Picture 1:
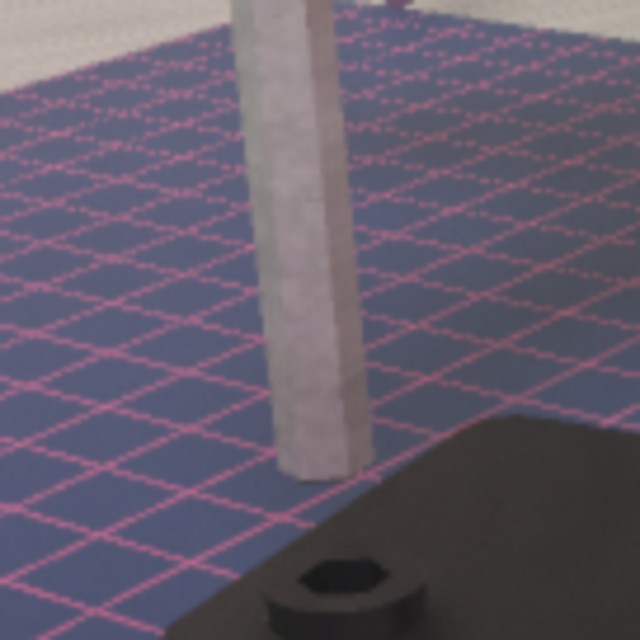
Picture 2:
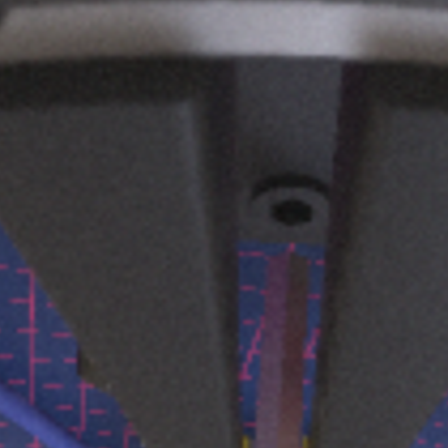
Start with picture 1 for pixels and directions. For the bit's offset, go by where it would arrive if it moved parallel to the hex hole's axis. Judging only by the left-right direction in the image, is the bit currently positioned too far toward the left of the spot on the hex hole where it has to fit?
Yes
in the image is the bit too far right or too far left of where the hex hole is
too far left
